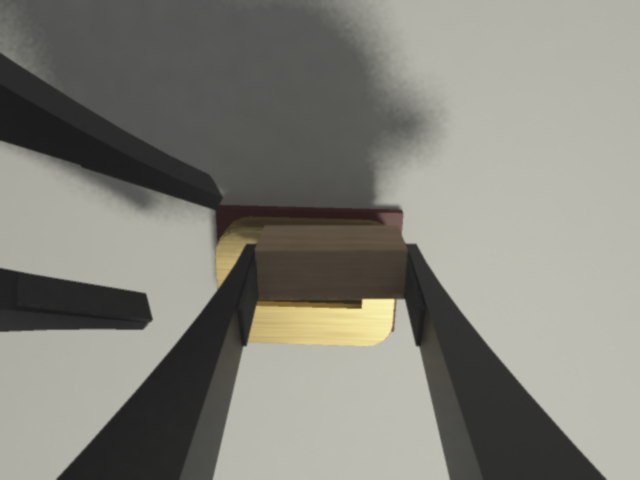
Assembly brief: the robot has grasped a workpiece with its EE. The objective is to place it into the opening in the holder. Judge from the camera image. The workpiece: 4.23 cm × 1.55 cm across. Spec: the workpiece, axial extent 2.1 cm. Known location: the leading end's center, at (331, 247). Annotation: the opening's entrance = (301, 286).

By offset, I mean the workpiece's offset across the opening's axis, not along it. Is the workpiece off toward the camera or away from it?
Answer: toward
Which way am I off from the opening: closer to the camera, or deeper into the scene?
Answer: Closer to the camera.
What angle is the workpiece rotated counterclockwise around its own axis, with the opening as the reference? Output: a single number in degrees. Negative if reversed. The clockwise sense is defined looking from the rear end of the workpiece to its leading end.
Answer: 1
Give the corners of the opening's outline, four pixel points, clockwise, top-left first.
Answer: (239, 263), (364, 267), (361, 309), (241, 305)
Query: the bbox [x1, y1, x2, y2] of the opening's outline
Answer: [239, 263, 364, 309]
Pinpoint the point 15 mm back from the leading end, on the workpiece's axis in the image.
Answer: (331, 266)
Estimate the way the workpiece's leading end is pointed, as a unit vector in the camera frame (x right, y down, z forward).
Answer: [0.00, -0.35, 0.94]
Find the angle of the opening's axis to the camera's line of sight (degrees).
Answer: 27
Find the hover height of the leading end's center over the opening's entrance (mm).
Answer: 7
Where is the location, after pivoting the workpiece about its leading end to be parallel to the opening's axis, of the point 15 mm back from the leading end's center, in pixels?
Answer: (330, 266)
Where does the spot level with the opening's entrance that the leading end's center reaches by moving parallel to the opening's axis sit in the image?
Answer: (331, 239)
